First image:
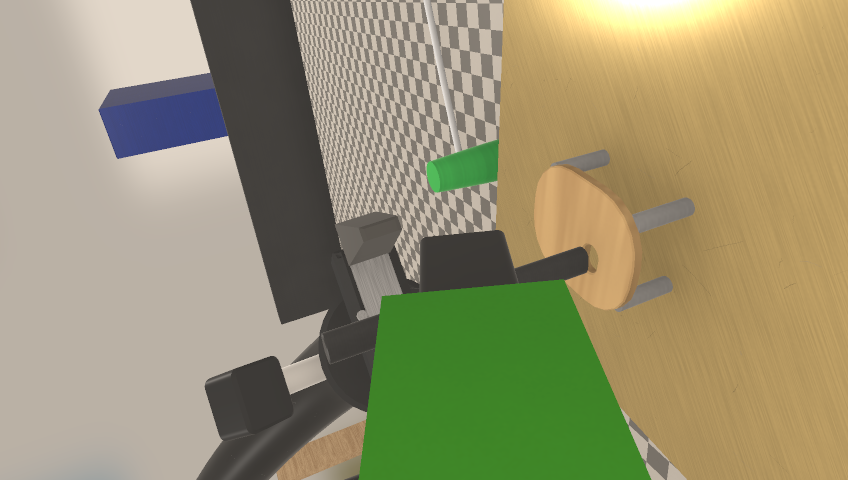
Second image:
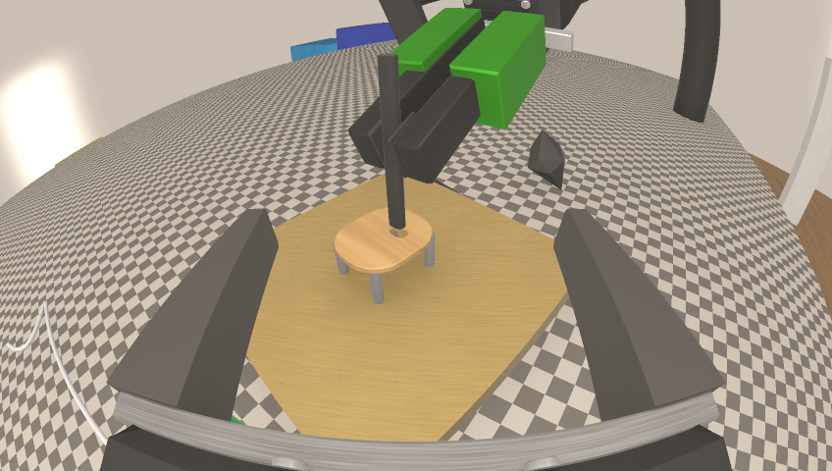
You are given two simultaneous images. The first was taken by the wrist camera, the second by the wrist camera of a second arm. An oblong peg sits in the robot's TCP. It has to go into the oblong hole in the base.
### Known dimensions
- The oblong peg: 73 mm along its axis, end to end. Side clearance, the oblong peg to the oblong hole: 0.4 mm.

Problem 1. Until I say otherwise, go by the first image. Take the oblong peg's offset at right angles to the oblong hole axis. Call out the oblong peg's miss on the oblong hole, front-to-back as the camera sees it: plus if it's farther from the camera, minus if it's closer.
-1 mm
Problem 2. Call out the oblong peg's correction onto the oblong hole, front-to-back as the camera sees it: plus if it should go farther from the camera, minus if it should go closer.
+1 mm
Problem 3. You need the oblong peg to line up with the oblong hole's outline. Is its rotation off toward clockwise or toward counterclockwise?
It's off toward counterclockwise.
